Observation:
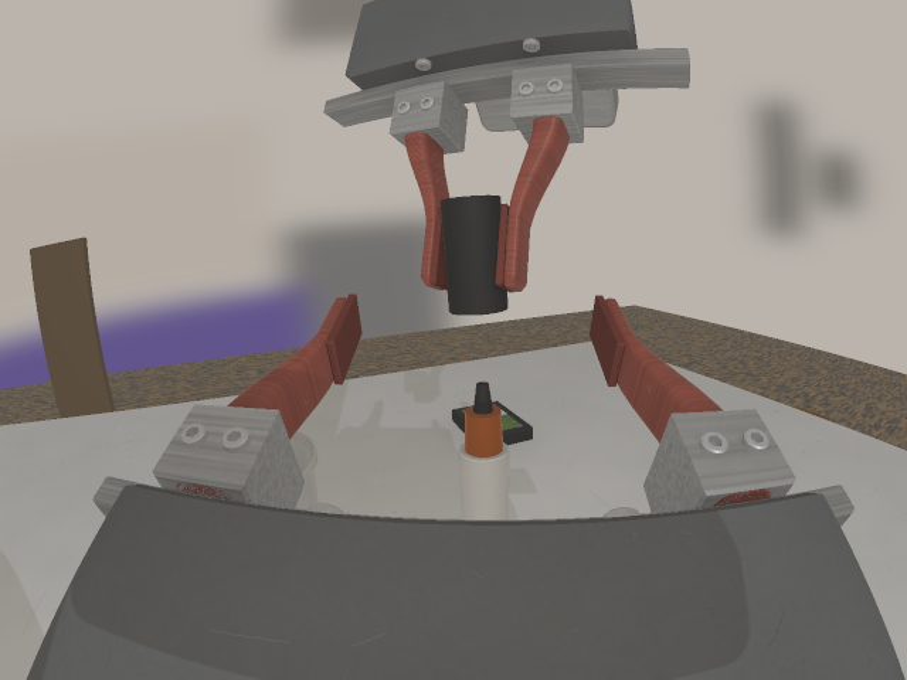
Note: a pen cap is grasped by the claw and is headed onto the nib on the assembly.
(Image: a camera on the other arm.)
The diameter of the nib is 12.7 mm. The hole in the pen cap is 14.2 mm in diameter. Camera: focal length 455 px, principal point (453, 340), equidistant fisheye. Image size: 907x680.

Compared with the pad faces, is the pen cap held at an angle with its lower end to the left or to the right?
Right
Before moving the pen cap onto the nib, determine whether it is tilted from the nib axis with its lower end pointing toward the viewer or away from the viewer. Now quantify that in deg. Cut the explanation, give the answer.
1° toward
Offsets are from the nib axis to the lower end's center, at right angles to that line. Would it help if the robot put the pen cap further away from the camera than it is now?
Yes
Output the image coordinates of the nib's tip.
(482, 383)
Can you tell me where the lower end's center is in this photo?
(478, 310)
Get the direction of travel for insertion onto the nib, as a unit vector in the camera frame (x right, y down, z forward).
[0.04, 0.97, 0.24]
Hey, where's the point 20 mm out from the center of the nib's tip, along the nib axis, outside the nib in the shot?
(480, 320)
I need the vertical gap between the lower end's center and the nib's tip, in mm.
24.6
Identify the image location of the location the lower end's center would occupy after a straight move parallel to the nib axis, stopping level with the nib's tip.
(481, 394)
